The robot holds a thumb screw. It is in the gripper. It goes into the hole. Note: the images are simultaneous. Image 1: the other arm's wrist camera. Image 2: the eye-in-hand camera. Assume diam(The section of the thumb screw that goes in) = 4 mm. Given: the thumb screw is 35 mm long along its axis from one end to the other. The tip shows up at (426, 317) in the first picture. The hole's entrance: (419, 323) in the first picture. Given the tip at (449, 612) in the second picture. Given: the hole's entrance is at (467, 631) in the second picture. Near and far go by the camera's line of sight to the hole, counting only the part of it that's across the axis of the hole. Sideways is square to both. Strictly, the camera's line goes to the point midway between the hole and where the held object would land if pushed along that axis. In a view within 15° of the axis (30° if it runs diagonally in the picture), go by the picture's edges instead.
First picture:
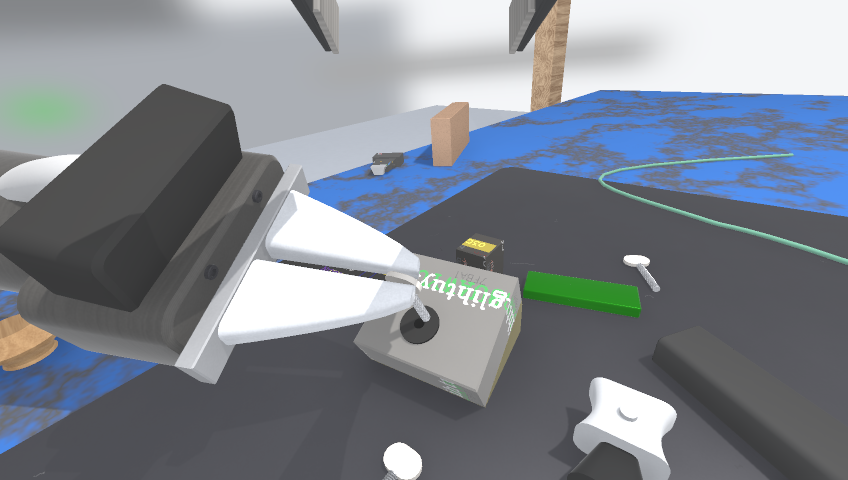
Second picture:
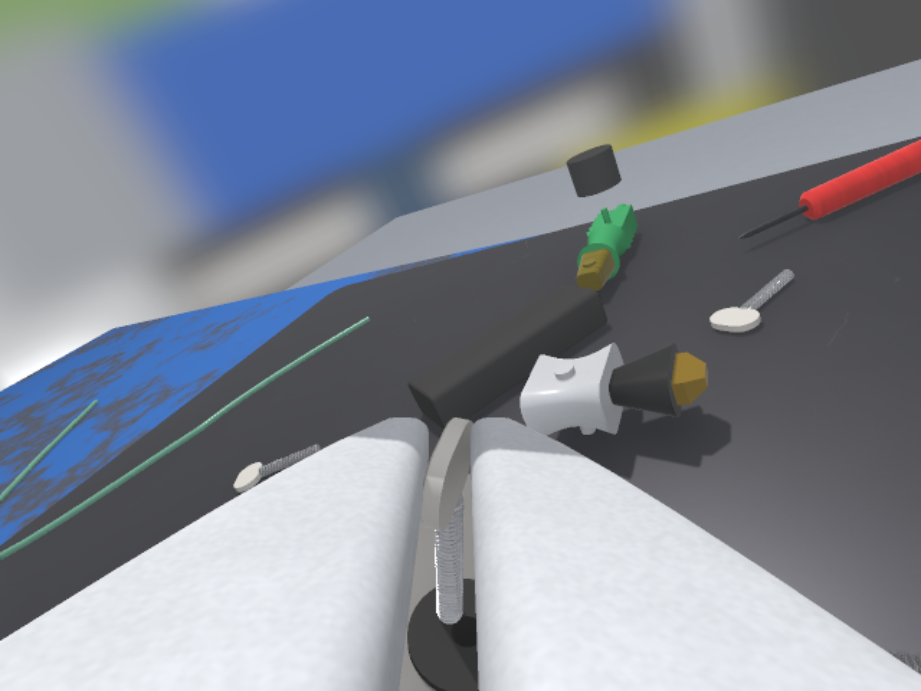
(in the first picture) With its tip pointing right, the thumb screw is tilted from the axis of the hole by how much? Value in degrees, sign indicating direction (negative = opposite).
+1

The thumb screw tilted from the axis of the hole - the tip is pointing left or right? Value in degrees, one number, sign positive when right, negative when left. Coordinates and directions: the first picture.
+1

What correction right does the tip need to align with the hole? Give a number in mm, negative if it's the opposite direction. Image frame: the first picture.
-3.9
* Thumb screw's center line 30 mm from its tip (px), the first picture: (403, 282)
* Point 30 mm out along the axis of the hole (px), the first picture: (396, 288)
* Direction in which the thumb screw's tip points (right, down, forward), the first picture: [0.29, 0.61, 0.74]
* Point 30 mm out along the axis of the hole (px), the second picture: (468, 486)
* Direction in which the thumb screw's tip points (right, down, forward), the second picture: [-0.01, 0.84, 0.54]
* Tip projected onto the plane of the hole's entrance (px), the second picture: (449, 613)
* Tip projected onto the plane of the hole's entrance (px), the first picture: (426, 318)

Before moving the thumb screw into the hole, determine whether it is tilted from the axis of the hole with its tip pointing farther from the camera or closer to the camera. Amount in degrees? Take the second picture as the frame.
Farther, 1°

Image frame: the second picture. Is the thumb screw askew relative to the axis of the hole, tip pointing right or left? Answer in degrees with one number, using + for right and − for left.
0

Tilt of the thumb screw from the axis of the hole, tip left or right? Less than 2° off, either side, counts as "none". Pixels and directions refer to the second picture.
none
